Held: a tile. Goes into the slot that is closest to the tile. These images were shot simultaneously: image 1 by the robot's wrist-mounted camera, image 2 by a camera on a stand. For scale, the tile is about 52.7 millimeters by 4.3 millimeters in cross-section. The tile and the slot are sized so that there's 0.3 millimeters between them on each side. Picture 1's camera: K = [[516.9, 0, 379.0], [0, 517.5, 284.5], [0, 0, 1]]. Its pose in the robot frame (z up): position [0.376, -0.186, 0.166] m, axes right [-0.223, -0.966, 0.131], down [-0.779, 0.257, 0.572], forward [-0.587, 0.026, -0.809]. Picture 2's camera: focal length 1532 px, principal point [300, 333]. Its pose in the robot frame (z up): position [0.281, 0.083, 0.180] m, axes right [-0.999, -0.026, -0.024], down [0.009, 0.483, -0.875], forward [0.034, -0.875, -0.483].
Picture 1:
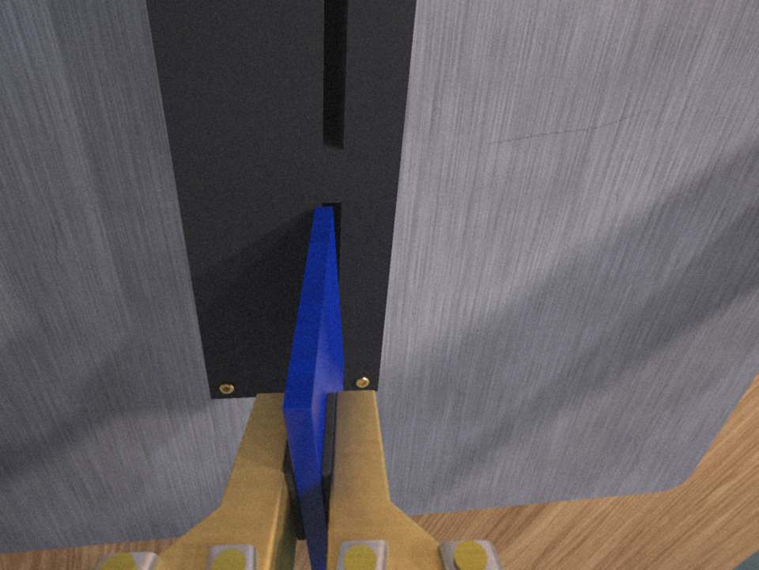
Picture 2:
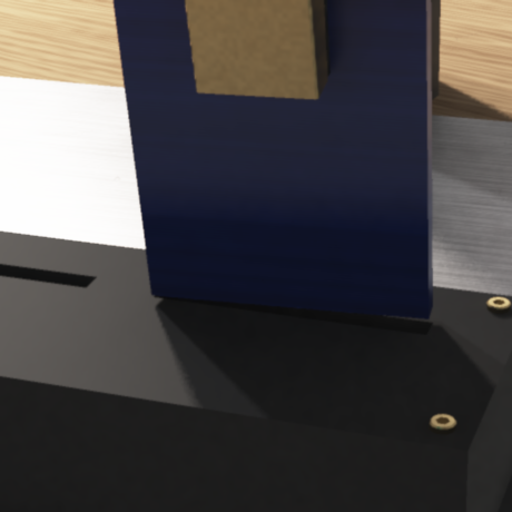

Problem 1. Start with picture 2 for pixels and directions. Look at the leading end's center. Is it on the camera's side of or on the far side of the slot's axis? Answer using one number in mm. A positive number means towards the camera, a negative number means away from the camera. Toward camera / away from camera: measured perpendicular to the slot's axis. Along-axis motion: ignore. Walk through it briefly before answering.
Picture 2: leading end at [290, 301], slot at [290, 309]
Picture 1: leading end at [331, 291], slot at [330, 288]
Let g be the gap along the axis, d the offset away from picture 2's camera, and s the offset to the right in picture 2
s ≈ 0.0 mm
In picture 2 it looks 1.5 mm out along the axis: 0.88 g + 0.47 d = 1.5
In picture 1 it looks 0.3 mm across the axis (right is positive): 0.97 d + 0.25 s = 0.3
Solving: g = 1.5 mm, d = 0.3 mm
=> -0.3
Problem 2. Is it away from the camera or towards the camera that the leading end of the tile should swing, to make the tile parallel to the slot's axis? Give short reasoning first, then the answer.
If it were straight, the tile would be seen about 62° from end-on
It's seen about 57° from end-on
Its rear end leans 62 - 57 = 5° towards the camera, so its leading end points away from the camera
=> Towards
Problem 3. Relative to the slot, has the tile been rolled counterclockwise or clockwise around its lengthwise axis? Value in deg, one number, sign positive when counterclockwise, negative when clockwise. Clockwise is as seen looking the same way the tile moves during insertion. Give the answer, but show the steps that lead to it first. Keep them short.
Across its leading end, its midline runs from [154, 289] to [431, 313]
Matched to the slot, that would run from [159, 283] to [428, 320]
So it's rolled about 5° counterclockwise
=> +5
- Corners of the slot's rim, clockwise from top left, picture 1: [322, 202], [341, 202], [336, 358], [320, 358]
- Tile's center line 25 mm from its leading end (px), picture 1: [326, 352]
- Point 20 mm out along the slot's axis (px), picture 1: [334, 334]
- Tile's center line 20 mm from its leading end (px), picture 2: [283, 207]
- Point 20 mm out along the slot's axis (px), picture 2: [287, 211]
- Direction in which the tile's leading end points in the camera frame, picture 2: [0.05, 0.82, 0.57]
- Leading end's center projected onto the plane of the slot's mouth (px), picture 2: [290, 308]
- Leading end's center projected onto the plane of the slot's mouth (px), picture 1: [331, 288]
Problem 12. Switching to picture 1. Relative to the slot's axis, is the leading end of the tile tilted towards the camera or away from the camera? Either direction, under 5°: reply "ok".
ok
